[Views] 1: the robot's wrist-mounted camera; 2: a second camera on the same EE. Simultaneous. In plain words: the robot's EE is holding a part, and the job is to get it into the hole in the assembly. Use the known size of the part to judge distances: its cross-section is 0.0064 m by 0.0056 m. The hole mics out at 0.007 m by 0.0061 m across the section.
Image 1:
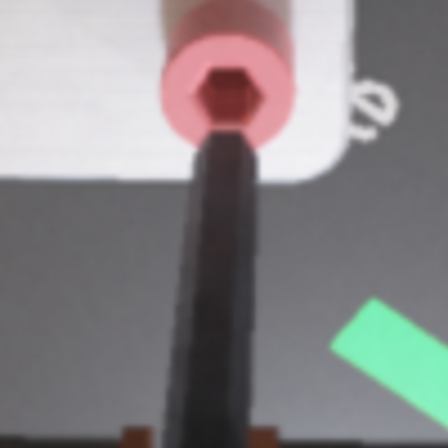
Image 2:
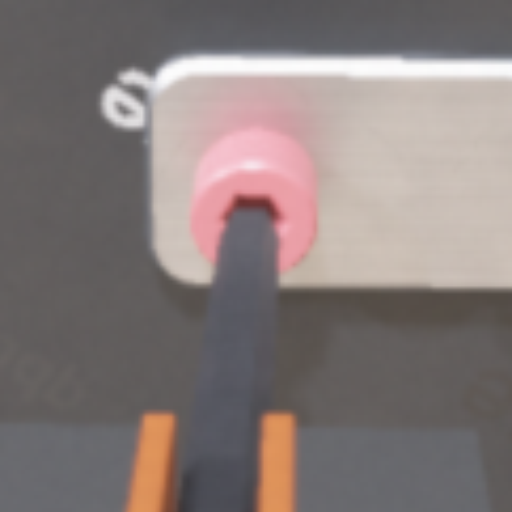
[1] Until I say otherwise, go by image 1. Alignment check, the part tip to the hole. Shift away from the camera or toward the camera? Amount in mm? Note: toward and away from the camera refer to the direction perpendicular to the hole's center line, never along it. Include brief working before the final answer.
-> Image 1: tip at [225, 152], hole at [227, 95]
Image 2: tip at [249, 233], hole at [253, 223]
Let g be the gap along the axis, d the offset away from image 1's camera, and s the offset to the right in image 1
s ≈ 0.4 mm
In image 1 it looks 5.4 mm out along the axis: 0.44 g + 0.9 d = 5.4
In image 2 it looks 1.0 mm out along the axis: 0.48 g - 0.88 d - 0.01 s = 1.0
Solving: g = 6.9 mm, d = 2.6 mm
Final answer: Toward, 2.6 mm
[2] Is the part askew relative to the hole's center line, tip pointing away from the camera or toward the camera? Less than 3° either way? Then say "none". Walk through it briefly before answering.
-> If it were straight, the part would be seen about 28° from end-on
It's seen about 32° from end-on
Its back end leans 32 - 28 = 4° away from the camera, so its tip points toward the camera
Final answer: Toward
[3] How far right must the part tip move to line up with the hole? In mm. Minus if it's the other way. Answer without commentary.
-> -0.4
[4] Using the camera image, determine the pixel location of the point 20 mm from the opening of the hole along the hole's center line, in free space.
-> [217, 199]
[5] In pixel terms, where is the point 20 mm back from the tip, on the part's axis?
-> [216, 283]
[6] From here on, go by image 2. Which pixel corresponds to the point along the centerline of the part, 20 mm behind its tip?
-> [239, 333]
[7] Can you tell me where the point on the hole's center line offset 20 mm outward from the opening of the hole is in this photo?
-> [245, 328]
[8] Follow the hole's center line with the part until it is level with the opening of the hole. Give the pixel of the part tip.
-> [252, 201]
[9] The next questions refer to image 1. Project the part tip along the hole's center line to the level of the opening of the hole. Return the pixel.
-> [228, 119]
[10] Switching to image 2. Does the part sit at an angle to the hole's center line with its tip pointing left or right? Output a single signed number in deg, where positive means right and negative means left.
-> 1
